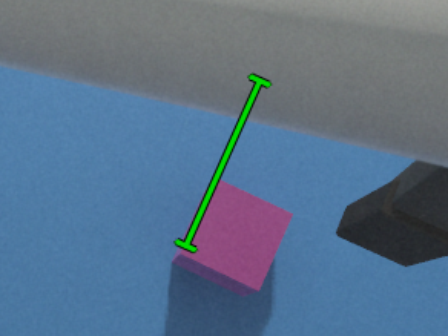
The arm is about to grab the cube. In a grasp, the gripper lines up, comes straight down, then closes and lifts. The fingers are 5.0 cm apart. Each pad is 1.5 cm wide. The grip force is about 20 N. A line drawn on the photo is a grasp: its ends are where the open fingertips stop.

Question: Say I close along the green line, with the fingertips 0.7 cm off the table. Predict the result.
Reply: A finger hits the cube on the way in.
